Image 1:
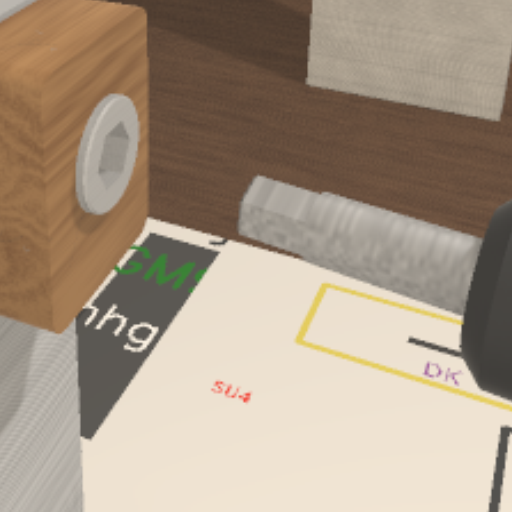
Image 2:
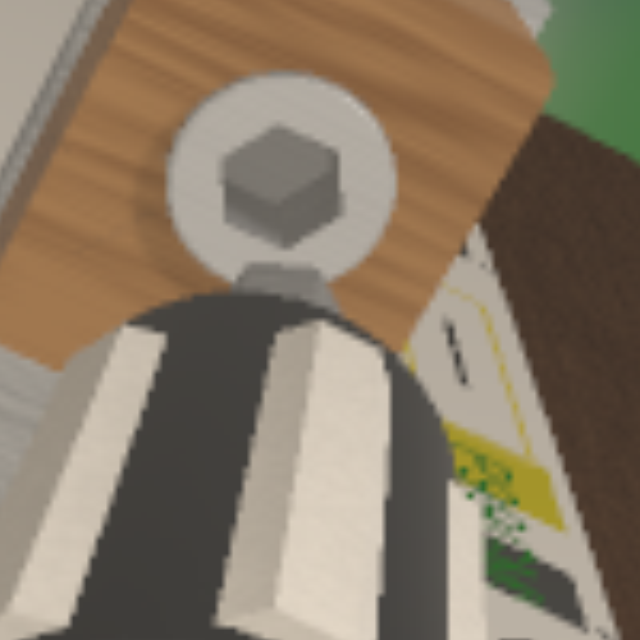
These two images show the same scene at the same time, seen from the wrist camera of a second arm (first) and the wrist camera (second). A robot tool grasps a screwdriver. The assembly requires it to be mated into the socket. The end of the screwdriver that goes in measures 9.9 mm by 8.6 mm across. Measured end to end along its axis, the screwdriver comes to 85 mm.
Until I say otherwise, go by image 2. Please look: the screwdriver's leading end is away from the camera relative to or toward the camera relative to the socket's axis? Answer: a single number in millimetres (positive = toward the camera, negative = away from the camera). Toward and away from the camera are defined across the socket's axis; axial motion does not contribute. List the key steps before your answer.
Image 2: tip at [280, 319], socket at [281, 187]
Image 1: tip at [250, 205], socket at [114, 155]
Let g be the gap along the axis, d the offset away from image 2's camera, and s the offset to the right in image 2
s ≈ -1.9 mm
In image 2 it looks 9.2 mm out along the axis: 0.32 g + 0.95 d + 0.01 s = 9.2
In image 1 it looks 20.5 mm out along the axis: 0.92 g + 0.37 d + 0.13 s = 20.5
Solving: g = 21.6 mm, d = 2.4 mm
Answer: -2.4

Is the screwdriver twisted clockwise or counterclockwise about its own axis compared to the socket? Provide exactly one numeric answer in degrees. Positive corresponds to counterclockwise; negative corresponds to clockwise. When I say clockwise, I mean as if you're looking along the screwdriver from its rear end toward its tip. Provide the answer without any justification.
+23

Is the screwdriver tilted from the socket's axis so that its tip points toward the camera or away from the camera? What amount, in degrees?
Away, 5°

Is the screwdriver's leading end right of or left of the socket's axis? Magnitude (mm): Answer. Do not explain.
Left, 1.9 mm

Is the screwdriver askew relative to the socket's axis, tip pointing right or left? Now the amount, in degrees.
Right, 6°

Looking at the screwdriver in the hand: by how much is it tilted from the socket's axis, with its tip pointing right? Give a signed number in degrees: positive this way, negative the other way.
+6
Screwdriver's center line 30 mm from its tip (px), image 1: [466, 275]
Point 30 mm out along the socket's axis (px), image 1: [310, 199]
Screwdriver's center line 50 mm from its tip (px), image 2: [221, 600]
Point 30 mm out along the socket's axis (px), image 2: [309, 325]
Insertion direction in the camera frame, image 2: [0.01, -0.53, 0.85]
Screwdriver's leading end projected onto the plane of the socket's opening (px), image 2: [263, 221]
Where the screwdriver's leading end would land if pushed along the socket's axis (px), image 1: [114, 173]

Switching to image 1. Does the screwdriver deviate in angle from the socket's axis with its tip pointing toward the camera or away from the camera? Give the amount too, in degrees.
Away, 7°

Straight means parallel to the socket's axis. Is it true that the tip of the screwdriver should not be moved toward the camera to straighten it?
No

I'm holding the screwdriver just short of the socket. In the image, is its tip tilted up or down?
Up

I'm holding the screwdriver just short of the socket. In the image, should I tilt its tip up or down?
Down
